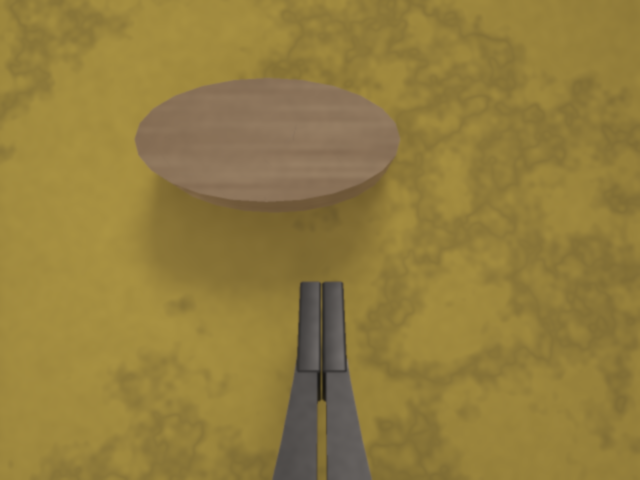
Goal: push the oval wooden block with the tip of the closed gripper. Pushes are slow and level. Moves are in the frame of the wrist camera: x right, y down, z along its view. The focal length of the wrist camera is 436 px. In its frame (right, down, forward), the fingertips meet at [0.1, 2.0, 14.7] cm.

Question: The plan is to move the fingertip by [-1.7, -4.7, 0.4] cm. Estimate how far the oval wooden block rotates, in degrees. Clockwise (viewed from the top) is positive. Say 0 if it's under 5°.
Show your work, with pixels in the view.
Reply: The push goes from [321, 299] to [272, 162].
In the view, it goes mostly up.
The center of mass is at [271, 149]. Projected to the push's height, it's at [269, 145].
The push's line passes through the center of mass.
Pushing up, through the center of mass, slides it with almost no turn.
Answer: 0

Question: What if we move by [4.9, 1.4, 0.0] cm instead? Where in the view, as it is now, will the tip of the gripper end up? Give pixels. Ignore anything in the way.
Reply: [466, 339]

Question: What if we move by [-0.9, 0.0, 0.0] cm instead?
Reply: [294, 299]

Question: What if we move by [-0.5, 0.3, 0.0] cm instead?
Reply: [306, 307]
